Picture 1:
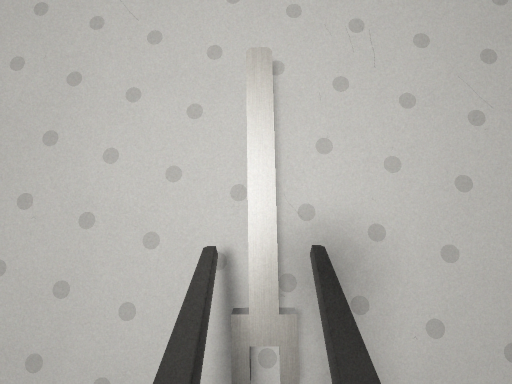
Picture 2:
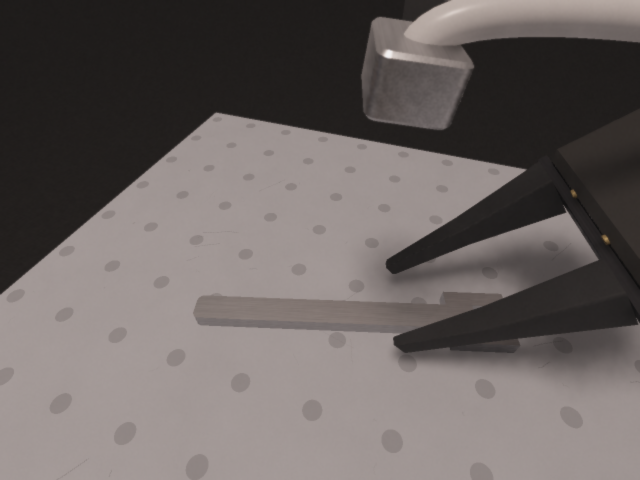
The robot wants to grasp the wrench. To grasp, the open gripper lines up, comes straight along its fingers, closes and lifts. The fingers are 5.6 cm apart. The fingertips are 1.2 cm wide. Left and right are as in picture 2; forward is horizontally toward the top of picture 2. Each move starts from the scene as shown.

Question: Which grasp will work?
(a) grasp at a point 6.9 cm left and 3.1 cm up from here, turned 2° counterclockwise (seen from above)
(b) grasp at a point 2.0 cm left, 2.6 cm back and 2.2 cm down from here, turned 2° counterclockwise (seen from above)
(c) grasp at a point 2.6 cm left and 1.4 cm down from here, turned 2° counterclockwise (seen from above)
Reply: (c)
